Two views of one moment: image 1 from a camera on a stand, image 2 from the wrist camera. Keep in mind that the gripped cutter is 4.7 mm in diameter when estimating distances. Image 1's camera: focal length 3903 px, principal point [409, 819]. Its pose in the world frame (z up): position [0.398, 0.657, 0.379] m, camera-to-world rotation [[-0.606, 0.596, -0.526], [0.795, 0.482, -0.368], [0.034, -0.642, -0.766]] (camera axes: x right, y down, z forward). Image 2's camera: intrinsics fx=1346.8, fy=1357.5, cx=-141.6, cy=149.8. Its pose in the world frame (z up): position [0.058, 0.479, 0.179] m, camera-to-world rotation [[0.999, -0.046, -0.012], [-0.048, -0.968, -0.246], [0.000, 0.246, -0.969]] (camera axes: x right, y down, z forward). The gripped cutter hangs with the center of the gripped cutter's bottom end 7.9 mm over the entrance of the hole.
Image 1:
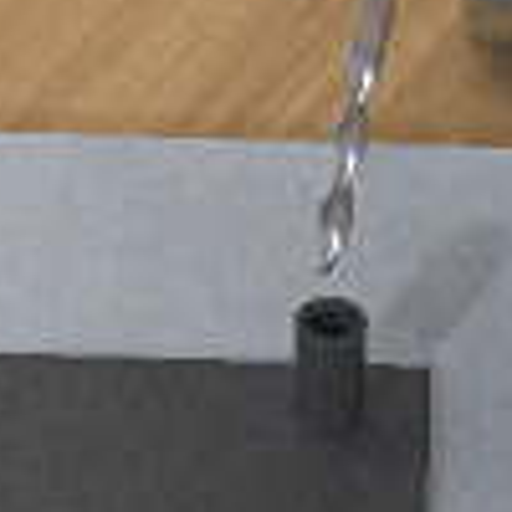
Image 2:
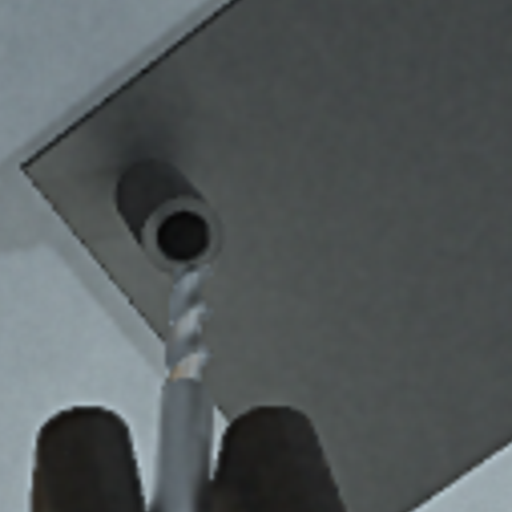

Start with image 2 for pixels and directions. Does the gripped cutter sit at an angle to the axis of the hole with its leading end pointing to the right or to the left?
right
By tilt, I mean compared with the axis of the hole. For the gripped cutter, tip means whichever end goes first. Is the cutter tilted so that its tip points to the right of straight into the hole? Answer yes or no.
yes
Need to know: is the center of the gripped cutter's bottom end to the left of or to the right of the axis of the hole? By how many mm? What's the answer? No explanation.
1 mm left
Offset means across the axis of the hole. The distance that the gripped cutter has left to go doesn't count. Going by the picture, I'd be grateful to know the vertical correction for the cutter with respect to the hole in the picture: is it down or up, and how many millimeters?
Up, 2 mm
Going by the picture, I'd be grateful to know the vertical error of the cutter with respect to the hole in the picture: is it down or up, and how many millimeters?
Down, 2 mm
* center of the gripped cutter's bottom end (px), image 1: [324, 268]
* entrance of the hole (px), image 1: [330, 321]
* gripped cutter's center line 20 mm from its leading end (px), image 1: [351, 133]
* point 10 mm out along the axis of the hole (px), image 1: [332, 264]
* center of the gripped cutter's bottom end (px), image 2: [193, 273]
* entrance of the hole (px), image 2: [183, 237]
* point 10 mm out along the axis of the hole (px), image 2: [204, 265]
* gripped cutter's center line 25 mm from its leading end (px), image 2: [188, 362]
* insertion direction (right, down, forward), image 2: [0.00, -0.25, 0.97]
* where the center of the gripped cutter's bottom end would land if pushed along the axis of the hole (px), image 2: [177, 251]
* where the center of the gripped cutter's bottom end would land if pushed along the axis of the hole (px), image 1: [323, 312]
